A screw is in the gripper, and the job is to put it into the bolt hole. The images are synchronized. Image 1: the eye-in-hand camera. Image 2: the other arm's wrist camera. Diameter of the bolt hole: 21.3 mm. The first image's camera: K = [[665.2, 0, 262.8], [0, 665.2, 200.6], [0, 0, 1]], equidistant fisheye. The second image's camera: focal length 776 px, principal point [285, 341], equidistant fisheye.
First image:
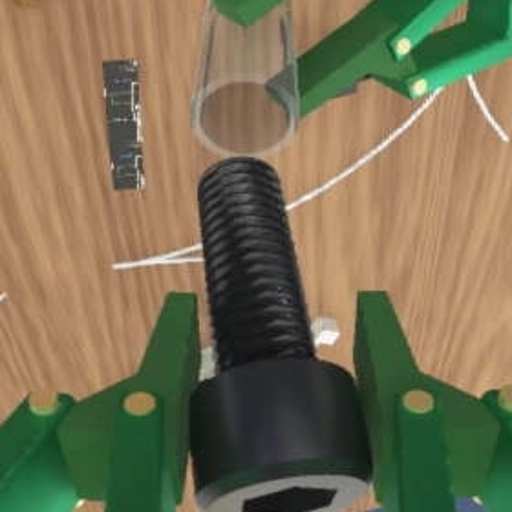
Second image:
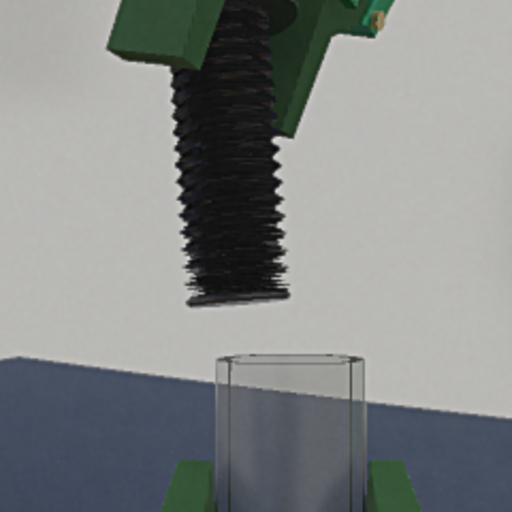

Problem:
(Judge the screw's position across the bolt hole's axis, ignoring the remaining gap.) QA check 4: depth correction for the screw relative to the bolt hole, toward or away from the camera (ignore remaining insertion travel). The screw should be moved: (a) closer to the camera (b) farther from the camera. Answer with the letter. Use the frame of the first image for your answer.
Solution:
a

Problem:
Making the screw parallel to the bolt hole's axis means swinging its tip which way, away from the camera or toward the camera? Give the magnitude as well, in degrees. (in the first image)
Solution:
away, 1.0°

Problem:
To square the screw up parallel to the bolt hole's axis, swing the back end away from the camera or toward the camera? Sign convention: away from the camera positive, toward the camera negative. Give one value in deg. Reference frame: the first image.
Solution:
-1.0

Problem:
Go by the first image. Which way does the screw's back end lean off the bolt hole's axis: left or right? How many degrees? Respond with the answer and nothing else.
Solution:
right, 7.9°

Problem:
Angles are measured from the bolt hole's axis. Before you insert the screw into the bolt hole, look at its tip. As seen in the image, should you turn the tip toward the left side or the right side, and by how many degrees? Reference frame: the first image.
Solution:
The right side, 7.9 degrees

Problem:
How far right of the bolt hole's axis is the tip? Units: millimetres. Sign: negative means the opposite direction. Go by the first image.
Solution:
-1

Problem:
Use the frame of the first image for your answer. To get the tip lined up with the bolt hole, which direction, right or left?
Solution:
right
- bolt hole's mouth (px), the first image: [244, 119]
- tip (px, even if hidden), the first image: [238, 185]
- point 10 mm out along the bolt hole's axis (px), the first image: [243, 147]
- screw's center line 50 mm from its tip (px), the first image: [268, 376]
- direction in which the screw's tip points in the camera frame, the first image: [-0.13, -0.72, 0.68]
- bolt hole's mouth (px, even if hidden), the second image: [290, 359]
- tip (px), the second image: [238, 303]
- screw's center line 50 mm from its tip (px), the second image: [219, 43]
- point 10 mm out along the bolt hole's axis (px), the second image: [290, 302]
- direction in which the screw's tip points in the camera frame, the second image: [0.08, 1.00, 0.01]
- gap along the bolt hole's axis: 11 mm
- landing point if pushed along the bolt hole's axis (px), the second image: [238, 362]
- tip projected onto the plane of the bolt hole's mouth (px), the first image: [239, 154]

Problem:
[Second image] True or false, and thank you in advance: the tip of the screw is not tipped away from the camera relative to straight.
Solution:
False

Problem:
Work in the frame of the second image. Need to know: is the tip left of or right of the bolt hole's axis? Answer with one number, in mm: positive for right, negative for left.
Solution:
-9
